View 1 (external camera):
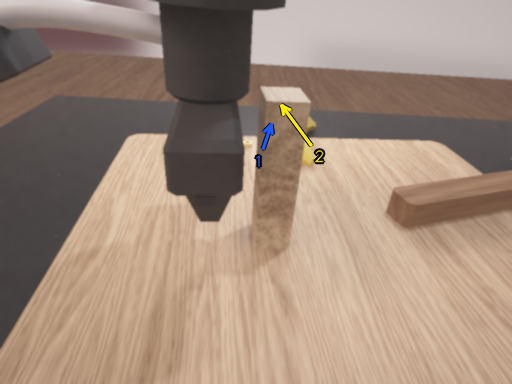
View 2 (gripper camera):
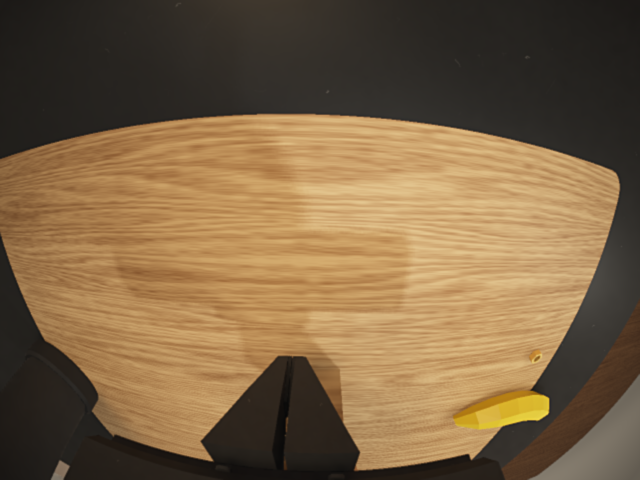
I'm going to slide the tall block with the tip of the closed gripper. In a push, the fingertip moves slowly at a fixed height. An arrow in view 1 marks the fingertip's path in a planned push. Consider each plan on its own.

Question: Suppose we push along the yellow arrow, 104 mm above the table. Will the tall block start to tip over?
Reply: Yes

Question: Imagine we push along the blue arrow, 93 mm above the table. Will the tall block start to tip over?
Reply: Yes
